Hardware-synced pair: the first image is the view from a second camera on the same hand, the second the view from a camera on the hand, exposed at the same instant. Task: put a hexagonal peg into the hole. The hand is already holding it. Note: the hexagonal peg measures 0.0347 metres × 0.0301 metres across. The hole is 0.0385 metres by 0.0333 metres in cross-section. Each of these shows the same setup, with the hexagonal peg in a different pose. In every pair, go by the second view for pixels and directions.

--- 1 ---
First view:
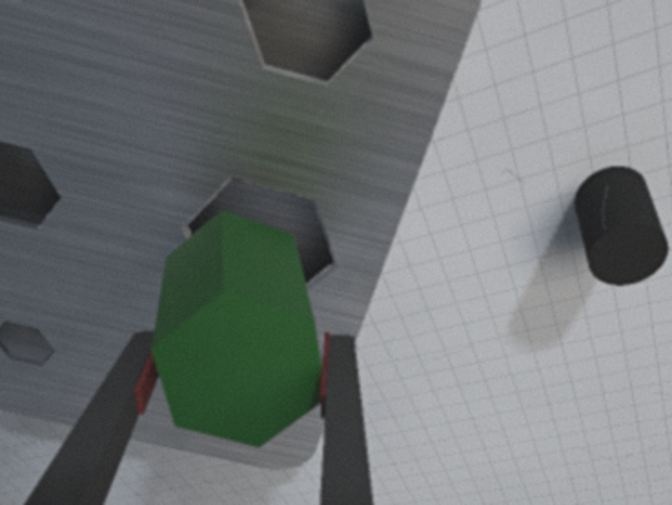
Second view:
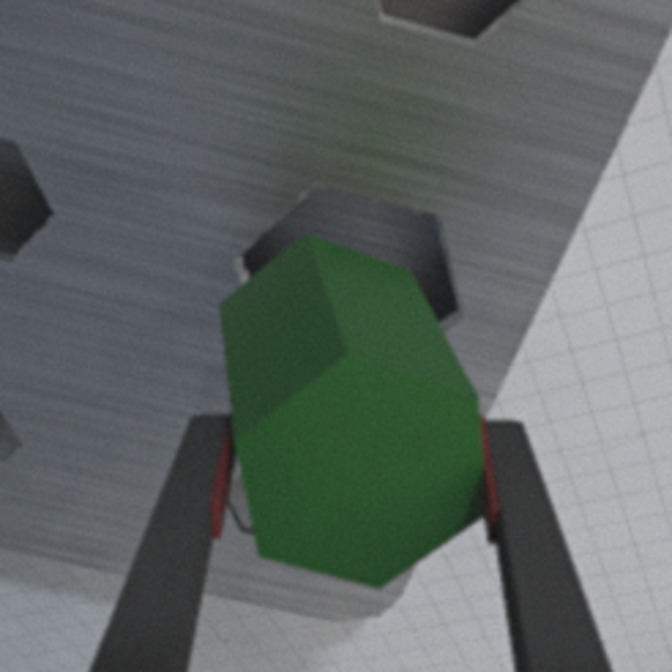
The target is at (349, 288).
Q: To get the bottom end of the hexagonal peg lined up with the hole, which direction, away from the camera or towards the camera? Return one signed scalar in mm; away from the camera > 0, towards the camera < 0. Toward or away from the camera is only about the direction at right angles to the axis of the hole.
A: 0.1
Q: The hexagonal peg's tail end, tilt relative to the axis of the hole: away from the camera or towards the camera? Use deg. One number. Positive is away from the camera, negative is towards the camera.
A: -17
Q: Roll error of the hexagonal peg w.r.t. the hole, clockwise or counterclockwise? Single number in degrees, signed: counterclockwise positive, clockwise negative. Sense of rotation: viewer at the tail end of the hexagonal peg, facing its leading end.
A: -9
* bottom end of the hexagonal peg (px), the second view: (321, 337)
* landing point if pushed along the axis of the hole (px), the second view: (330, 285)

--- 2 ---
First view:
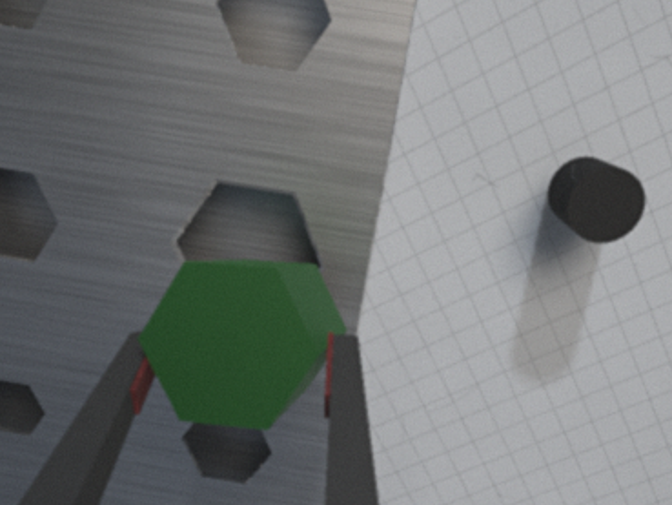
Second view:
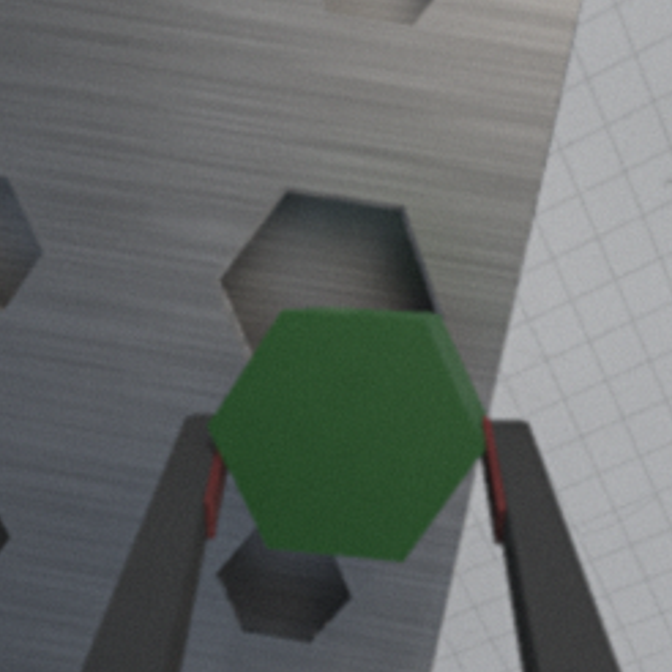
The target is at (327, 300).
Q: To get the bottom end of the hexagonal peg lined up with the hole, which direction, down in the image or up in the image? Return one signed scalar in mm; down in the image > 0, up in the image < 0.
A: -13.4
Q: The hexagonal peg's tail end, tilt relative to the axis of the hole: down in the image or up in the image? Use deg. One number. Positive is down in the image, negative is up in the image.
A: -12
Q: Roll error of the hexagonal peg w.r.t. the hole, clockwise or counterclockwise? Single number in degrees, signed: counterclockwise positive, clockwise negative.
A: 6
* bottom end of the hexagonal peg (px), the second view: (378, 403)
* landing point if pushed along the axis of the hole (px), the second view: (382, 376)

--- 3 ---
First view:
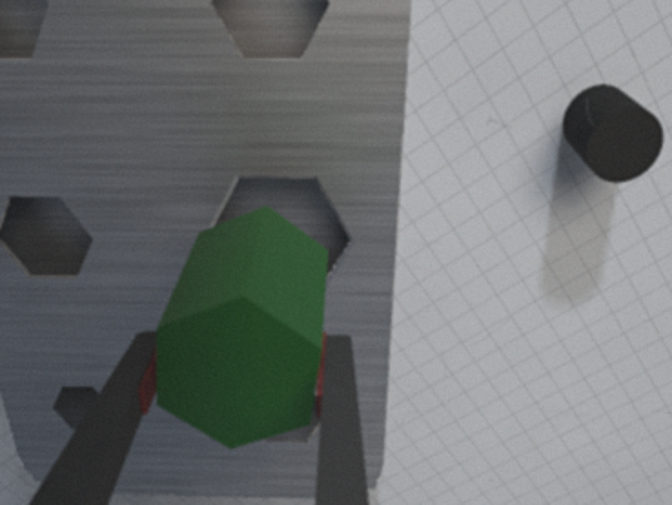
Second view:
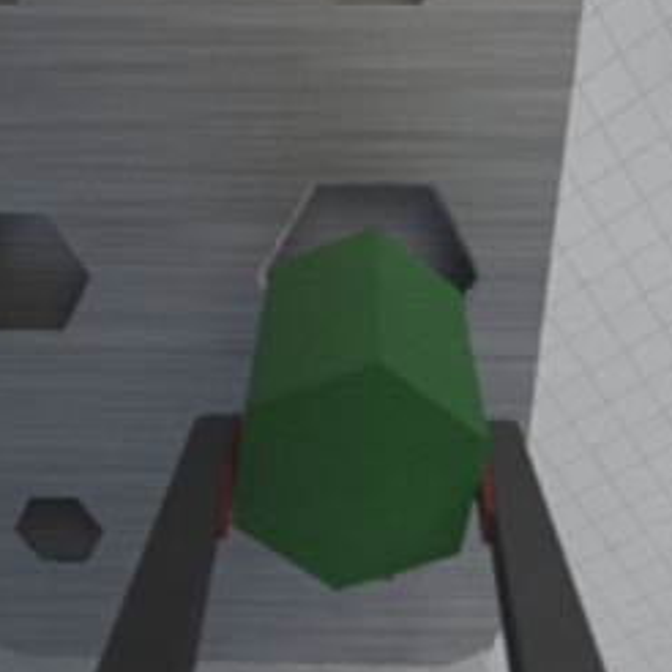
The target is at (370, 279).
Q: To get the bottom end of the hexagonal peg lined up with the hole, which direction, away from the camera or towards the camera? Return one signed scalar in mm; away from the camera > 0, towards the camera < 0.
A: 1.5
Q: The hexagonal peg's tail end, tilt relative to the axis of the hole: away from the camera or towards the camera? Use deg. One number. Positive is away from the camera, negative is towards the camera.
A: 0
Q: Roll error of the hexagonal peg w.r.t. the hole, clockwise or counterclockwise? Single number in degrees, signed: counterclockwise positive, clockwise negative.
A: 22
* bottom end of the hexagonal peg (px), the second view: (357, 330)
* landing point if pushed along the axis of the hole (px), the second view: (358, 271)

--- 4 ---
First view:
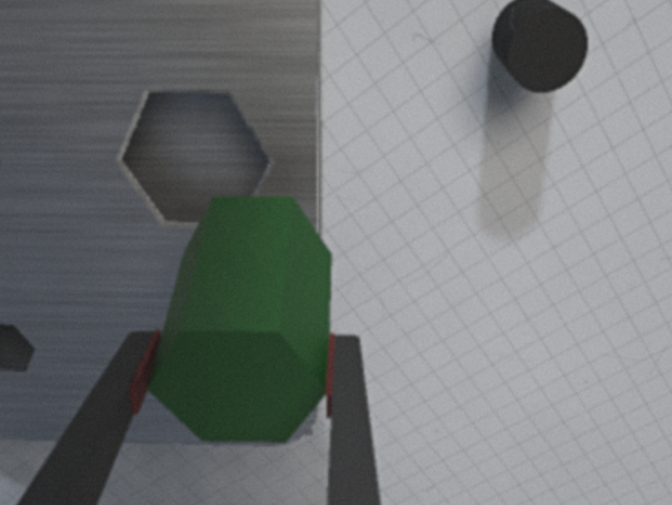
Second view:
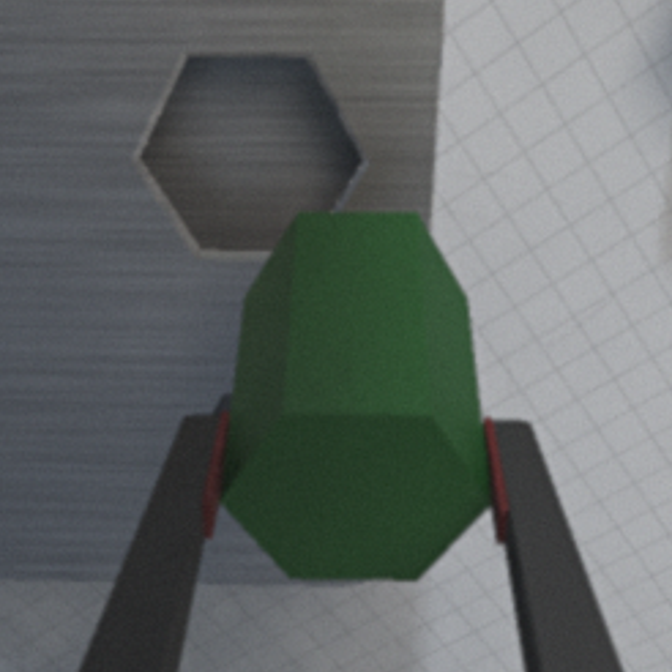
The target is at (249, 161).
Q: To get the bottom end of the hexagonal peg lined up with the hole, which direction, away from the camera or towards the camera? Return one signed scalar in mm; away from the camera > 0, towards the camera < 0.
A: -9.7
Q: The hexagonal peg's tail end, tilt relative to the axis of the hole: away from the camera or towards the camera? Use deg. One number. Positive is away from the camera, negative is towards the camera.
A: 11
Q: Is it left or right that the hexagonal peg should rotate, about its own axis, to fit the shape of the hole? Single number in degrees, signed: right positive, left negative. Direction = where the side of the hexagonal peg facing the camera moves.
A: 0
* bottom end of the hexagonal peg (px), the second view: (355, 297)
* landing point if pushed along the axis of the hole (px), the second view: (357, 234)

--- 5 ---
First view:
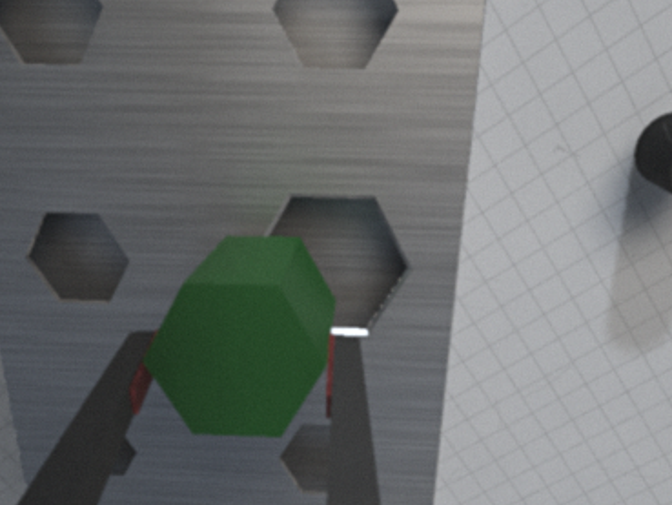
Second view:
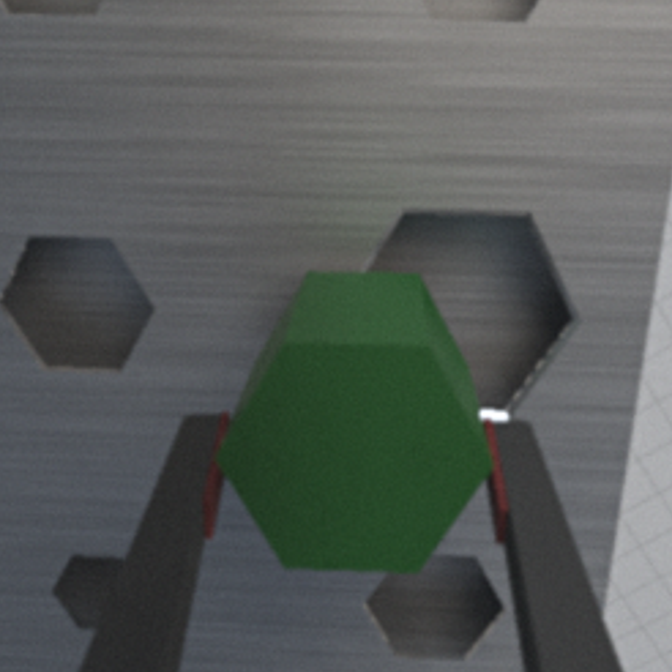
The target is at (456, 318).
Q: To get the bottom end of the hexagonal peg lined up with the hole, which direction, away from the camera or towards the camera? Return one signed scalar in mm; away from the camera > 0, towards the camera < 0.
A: -4.4
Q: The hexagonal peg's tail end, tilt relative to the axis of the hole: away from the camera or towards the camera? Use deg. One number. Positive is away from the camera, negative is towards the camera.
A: -4
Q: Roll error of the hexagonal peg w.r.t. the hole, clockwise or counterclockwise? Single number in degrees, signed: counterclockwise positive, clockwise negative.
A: 1
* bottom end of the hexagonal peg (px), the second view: (361, 365)
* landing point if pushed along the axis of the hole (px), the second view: (362, 350)
